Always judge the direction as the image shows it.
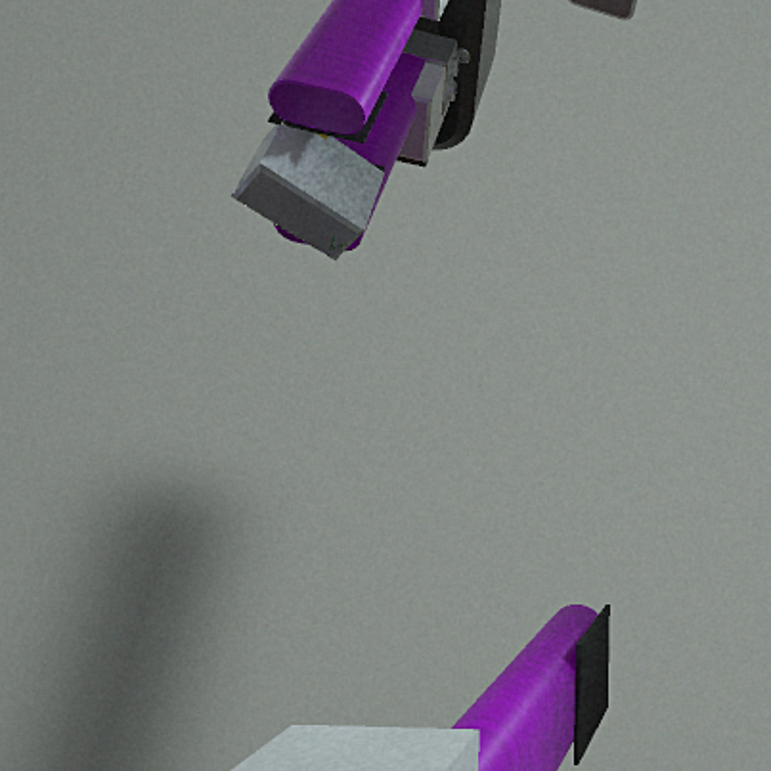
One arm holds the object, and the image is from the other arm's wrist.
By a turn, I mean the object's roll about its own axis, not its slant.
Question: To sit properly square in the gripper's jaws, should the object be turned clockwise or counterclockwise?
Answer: Counterclockwise
